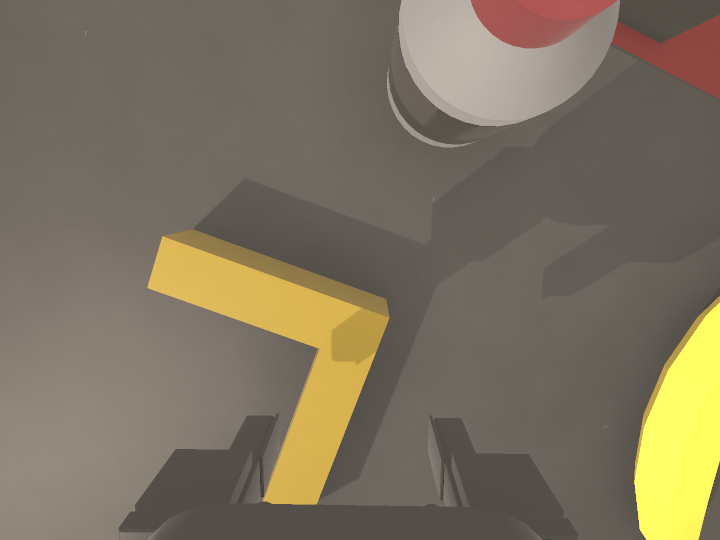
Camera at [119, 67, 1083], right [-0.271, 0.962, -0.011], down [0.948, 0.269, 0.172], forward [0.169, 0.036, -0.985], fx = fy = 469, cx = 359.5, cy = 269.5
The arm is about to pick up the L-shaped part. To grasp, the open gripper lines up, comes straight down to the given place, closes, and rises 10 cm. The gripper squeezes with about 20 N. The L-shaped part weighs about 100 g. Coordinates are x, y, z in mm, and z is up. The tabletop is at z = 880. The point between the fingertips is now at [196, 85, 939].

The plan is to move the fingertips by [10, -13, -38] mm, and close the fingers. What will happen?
It's held firmly, and lifts cleanly.
